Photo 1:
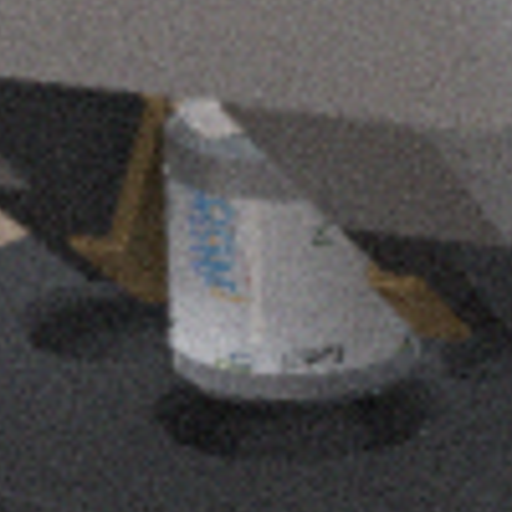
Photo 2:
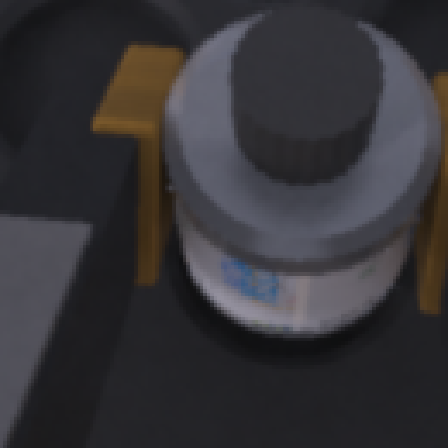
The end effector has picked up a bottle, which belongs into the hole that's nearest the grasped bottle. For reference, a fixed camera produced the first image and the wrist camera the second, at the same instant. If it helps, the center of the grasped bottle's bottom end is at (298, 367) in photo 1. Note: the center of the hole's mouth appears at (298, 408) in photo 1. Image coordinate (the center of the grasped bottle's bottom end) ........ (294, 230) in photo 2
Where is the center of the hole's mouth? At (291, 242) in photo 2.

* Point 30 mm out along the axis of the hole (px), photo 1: (295, 197)
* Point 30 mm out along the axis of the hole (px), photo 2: (299, 159)
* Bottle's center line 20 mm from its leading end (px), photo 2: (298, 176)
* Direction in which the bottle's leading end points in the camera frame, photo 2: [-0.01, 0.40, 0.92]
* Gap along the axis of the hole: 6.1 mm
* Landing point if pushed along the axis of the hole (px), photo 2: (293, 245)
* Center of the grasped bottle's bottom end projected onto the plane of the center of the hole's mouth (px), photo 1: (298, 409)
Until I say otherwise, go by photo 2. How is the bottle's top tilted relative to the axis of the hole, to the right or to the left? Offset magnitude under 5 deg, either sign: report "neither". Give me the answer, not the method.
neither
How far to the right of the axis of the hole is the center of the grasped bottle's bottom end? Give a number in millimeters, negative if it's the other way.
0.2
